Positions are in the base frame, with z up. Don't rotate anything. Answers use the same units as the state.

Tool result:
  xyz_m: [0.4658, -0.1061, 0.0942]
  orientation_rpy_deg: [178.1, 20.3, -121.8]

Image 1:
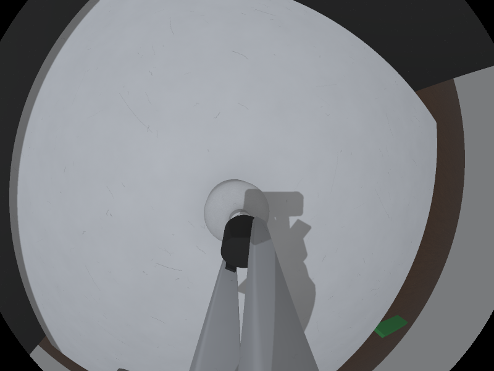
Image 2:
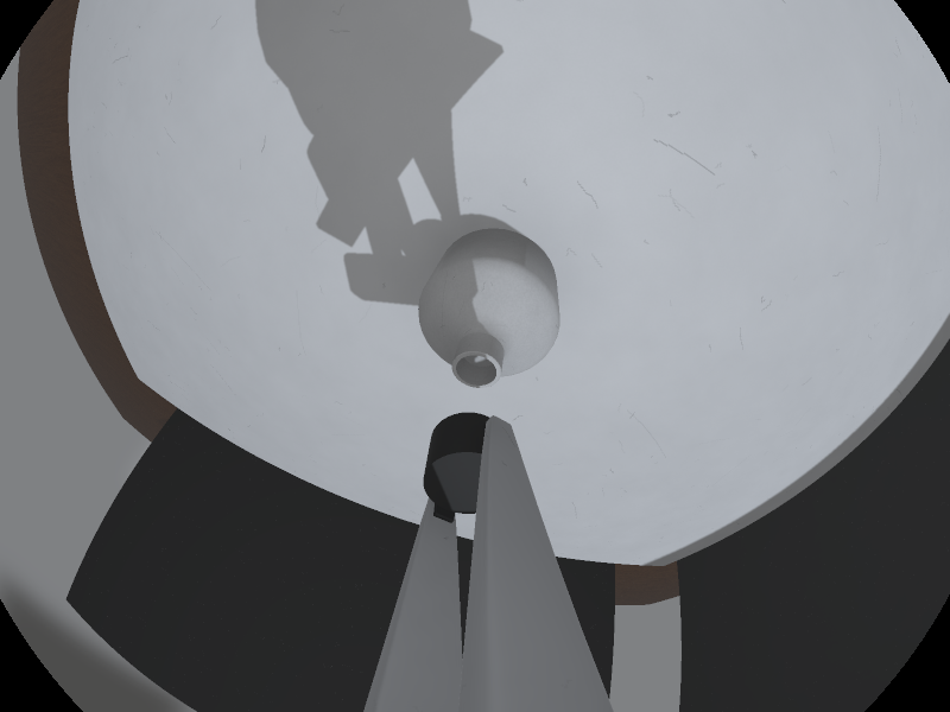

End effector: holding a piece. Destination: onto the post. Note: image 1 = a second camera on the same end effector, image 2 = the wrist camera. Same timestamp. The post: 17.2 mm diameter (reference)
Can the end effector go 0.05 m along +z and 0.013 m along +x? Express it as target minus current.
[0.0130, 0.0000, 0.0500]
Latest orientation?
[178.1, 20.3, -121.8]
